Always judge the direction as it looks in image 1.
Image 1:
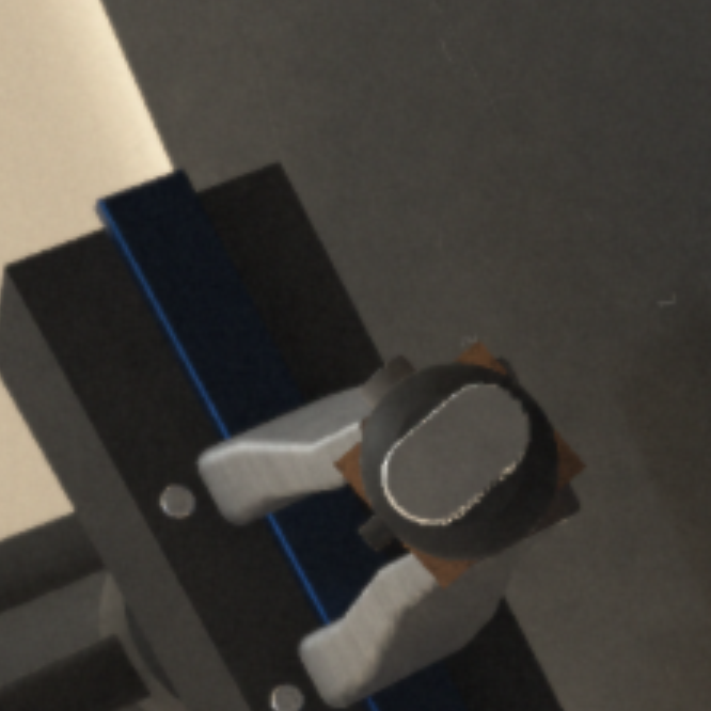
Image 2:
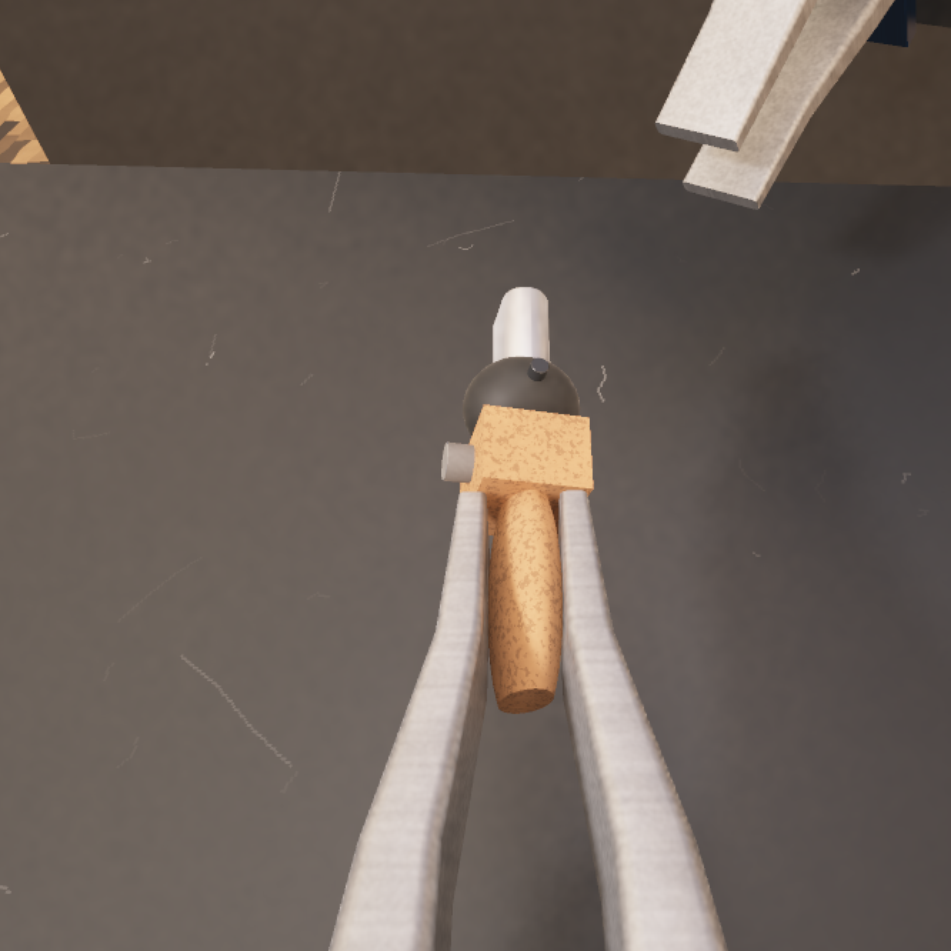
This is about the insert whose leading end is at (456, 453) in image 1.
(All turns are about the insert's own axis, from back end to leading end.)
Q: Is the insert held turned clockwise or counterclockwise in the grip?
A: counterclockwise
